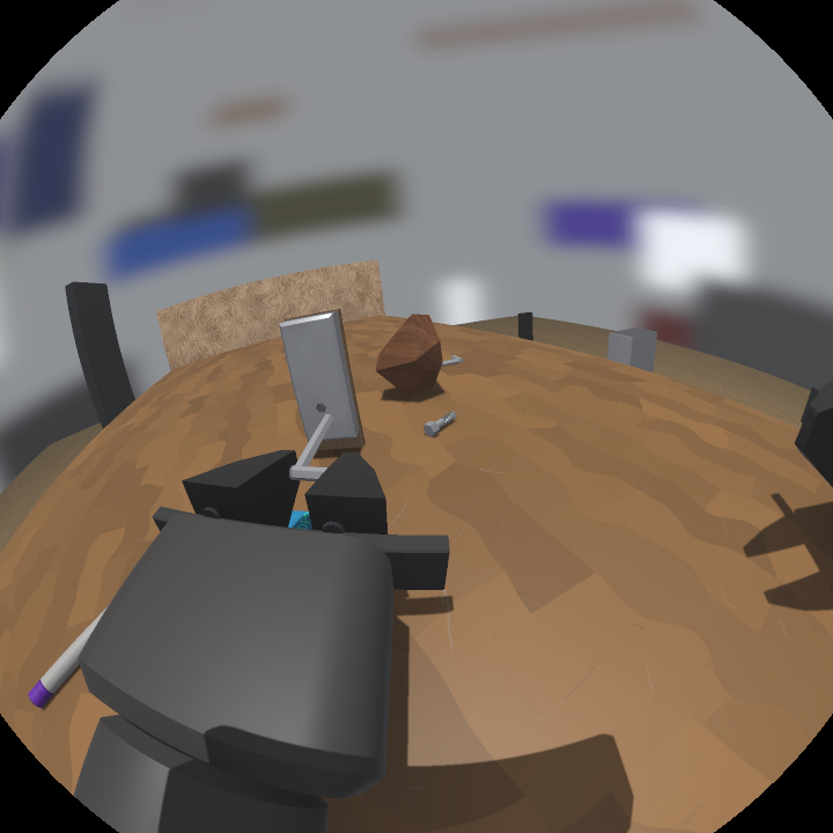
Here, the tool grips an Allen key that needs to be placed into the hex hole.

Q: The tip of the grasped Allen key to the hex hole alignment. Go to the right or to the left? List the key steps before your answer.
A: Tip at [328, 418], hex hole at [321, 408]
Gap along the axis ≈ 12.1 mm
Pushed straight in, it lands at [334, 408]
Its miss has a component of 13.2 px to the right
Scale that way ≈ 1.81 px/mm
Offset = 13.2 / 1.81 = 7.3 mm
Answer: left
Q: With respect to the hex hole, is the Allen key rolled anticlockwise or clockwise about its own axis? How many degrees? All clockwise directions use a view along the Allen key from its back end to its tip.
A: Can't tell exactly from this view: probably between 12° clockwise and 18° anticlockwise. I'd look again from closer, or from another side.
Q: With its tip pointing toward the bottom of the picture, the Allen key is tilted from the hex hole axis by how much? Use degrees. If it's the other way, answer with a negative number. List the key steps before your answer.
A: Tip at [328, 418]
30 mm back along its center line: [310, 449]
If it were straight, that would be at [311, 449]
The difference has a component of 0.4 px toward the bottom of the picture
At about 2.14 px/mm, that's 0.4 / 2.14 = 0.2 mm
Its back end leans asin(0.2 / 30) = 0° that way
Answer: 0
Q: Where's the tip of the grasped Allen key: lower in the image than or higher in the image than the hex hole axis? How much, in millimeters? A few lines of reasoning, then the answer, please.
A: Tip at [328, 418], hex hole at [321, 408]
Gap along the axis ≈ 12.1 mm
Pushed straight in, it lands at [334, 408]
Its miss has a component of 0.6 px toward the bottom of the picture
Scale that way ≈ 1.76 px/mm
Offset = 0.6 / 1.76 = 0.3 mm
Answer: 0.3 mm lower
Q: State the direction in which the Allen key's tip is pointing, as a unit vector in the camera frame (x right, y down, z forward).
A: [0.01, -0.42, 0.91]
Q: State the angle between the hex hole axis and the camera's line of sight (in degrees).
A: 28
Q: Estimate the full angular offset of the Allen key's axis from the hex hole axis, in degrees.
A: 1
